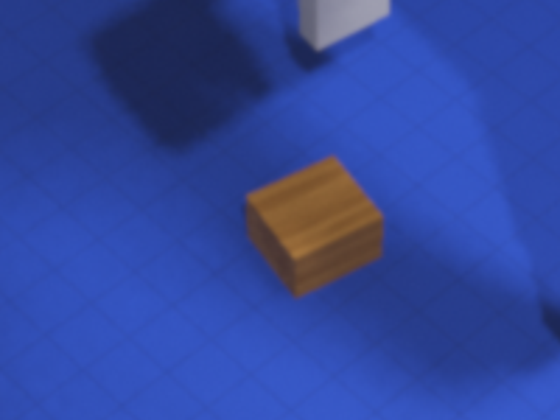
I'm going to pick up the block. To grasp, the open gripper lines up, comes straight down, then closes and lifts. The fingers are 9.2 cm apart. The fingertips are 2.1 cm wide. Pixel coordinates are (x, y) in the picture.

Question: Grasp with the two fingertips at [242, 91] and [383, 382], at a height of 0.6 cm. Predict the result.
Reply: It's held firmly, and lifts cleanly.
